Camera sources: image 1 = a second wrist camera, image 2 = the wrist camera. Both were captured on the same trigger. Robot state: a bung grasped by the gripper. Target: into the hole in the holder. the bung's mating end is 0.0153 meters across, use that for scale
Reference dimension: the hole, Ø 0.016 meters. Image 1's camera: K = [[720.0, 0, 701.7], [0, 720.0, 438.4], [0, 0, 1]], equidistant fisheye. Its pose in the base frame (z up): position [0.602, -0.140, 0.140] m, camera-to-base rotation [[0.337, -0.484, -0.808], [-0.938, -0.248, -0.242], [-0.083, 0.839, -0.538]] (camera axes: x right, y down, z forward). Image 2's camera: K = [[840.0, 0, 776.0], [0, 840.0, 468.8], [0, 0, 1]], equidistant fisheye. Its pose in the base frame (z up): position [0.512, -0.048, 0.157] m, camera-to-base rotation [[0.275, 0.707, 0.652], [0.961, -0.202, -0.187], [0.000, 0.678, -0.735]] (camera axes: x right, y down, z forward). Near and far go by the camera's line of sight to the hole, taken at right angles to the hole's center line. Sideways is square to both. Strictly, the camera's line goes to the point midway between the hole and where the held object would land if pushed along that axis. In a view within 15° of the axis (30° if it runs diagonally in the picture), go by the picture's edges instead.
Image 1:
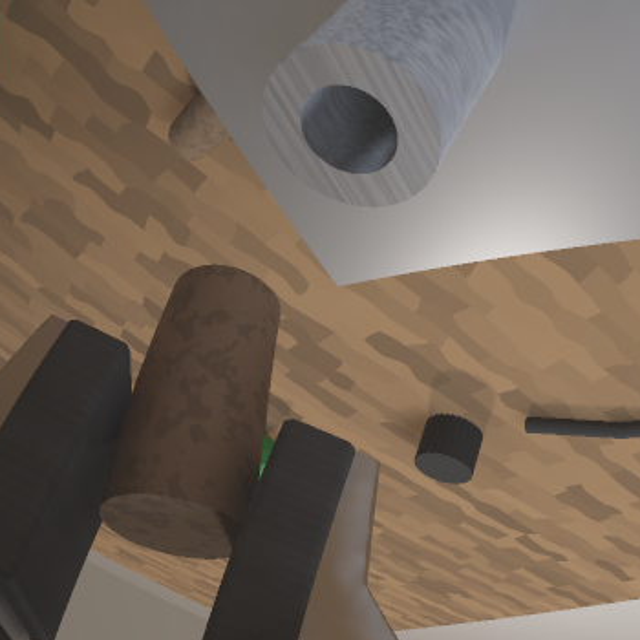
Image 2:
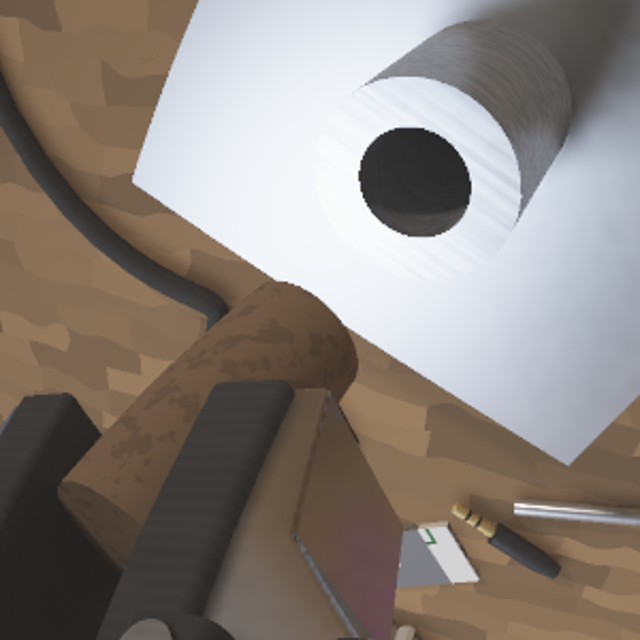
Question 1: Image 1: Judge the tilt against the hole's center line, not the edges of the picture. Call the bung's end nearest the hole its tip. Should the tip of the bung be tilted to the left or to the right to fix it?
The tip should be tilted to the right.
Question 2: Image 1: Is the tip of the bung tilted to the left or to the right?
The tip is tilted to the left.
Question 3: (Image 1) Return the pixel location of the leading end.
(226, 304)
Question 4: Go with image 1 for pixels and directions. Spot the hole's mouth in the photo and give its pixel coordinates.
(348, 131)
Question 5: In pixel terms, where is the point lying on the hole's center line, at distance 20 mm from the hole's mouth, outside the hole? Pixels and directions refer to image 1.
(285, 222)
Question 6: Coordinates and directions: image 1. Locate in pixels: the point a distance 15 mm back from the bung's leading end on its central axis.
(196, 418)
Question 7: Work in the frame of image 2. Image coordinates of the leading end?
(302, 337)
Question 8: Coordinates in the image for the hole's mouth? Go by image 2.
(413, 183)
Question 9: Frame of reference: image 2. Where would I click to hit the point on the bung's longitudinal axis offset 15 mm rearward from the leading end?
(210, 445)
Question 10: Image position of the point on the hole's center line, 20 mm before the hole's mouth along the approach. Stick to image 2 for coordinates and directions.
(351, 258)
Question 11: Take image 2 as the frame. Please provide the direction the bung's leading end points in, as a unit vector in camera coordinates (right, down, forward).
[0.22, -0.71, 0.67]
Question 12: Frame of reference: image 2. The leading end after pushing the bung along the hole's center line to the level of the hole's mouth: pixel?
(420, 186)
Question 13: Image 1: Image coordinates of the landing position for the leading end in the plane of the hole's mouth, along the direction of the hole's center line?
(343, 126)
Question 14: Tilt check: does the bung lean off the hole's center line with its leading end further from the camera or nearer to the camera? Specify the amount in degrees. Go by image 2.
12° nearer
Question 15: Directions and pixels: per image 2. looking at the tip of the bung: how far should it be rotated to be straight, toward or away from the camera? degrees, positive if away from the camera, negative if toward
+12°
